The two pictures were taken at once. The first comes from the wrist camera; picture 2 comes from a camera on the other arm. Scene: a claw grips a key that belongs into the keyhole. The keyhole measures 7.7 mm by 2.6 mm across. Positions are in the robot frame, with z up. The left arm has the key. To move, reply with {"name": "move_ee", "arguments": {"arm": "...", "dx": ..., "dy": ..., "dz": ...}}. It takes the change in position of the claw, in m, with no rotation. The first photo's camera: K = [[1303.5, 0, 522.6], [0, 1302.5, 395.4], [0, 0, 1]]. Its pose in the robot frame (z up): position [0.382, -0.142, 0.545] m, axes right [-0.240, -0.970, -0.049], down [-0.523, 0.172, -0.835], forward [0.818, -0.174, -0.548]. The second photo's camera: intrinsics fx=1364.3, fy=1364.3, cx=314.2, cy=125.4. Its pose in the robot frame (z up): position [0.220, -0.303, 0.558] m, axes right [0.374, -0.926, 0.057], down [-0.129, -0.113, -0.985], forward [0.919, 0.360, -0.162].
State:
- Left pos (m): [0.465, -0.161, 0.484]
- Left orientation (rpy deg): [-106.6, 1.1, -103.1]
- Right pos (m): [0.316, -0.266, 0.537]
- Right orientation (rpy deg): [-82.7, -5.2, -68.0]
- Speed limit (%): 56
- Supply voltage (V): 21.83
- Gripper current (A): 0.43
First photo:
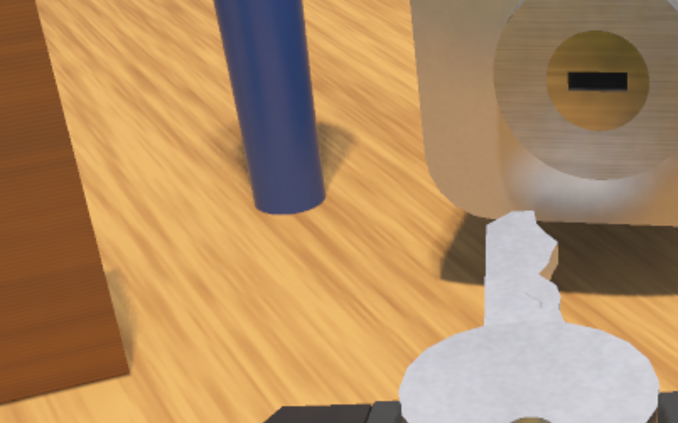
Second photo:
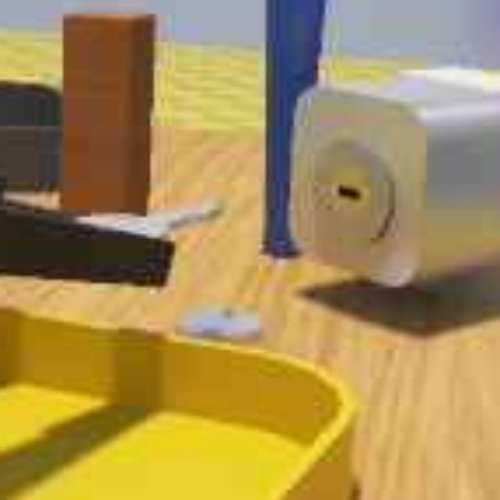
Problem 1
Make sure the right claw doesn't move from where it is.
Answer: {"name": "move_ee", "arguments": {"arm": "right", "dx": 0.000, "dy": 0.000, "dz": 0.000}}
